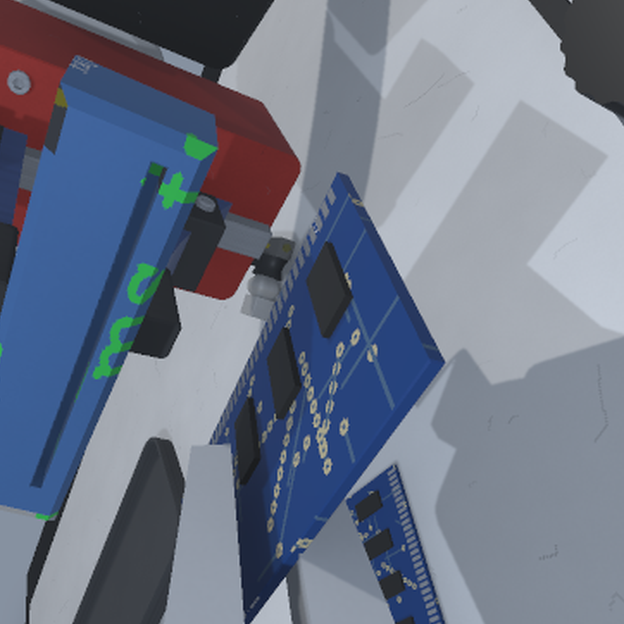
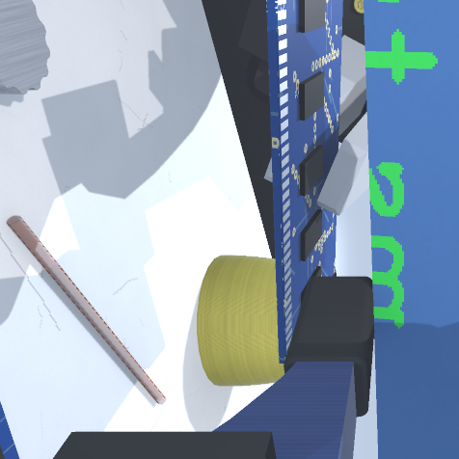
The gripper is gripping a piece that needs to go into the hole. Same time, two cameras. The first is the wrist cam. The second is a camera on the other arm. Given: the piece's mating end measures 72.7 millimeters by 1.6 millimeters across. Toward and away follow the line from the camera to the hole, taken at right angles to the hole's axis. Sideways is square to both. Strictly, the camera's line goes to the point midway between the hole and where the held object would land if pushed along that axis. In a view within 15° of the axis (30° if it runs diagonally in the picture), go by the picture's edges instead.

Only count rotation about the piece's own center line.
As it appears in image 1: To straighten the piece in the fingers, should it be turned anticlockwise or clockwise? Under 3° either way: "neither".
Anticlockwise
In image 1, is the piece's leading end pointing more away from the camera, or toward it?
Away
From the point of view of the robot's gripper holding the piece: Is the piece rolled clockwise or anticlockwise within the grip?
Clockwise
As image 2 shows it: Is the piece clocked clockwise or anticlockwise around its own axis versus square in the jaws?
Anticlockwise
